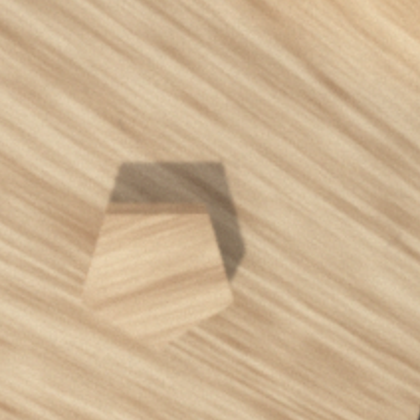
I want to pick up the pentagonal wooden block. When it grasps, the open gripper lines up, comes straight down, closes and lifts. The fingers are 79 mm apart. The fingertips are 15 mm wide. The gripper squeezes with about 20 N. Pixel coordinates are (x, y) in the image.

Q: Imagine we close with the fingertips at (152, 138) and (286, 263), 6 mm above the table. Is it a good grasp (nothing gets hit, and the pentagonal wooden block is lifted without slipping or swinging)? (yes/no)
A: no
